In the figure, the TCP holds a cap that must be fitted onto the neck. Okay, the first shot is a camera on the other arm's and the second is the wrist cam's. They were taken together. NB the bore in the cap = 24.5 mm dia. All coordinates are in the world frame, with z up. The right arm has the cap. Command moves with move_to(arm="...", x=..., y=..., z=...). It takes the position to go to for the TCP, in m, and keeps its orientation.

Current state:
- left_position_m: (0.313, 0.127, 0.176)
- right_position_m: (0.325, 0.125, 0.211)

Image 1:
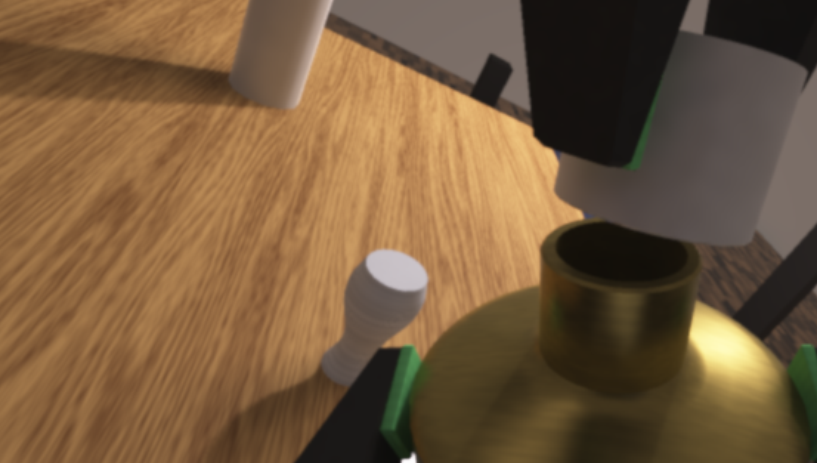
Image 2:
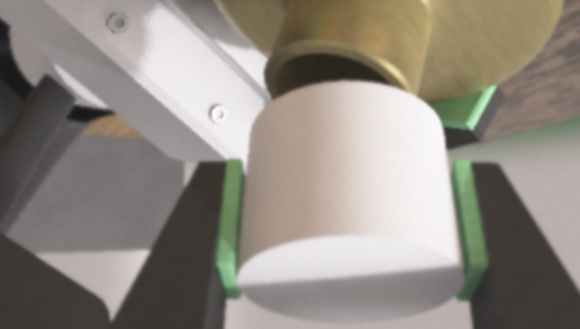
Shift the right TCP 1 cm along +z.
move_to(arm="right", x=0.325, y=0.125, z=0.221)
